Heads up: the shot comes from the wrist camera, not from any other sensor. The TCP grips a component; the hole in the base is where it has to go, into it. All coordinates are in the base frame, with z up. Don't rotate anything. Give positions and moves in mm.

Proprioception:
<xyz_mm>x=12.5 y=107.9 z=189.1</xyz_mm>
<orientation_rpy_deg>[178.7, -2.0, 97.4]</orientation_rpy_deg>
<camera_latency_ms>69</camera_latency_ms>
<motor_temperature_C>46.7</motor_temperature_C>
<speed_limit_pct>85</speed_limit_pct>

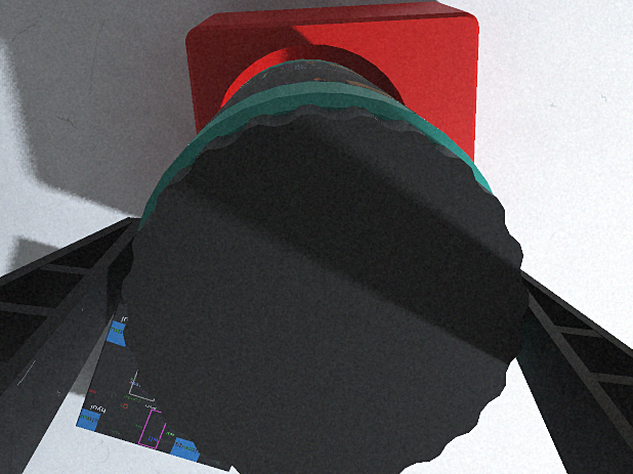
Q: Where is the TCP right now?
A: x=12.5 y=107.9 z=189.1
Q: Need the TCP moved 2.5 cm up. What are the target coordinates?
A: x=12.5 y=107.9 z=214.1
